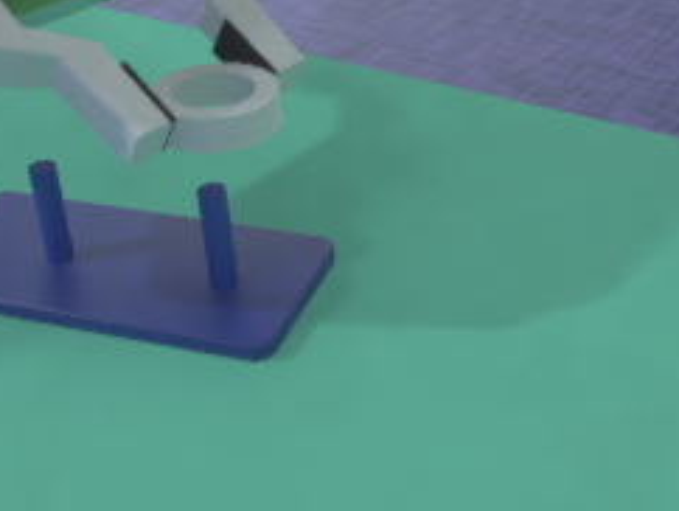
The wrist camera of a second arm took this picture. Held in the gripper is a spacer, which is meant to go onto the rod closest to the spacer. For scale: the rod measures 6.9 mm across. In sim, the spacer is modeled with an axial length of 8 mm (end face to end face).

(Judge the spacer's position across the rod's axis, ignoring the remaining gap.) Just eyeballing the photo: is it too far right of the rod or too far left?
It's too far right.
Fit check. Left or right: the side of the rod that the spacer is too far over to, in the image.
Right
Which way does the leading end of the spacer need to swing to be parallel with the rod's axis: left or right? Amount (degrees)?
right, 2°
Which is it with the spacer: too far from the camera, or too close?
Too close to the camera, 3 mm.
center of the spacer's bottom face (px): [216, 123]
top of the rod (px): [211, 189]
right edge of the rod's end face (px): [226, 187]
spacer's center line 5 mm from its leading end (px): [214, 103]
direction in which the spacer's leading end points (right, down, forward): [0.05, 0.89, 0.44]
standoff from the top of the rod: 18 mm
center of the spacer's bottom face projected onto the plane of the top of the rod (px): [225, 193]
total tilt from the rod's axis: 3°
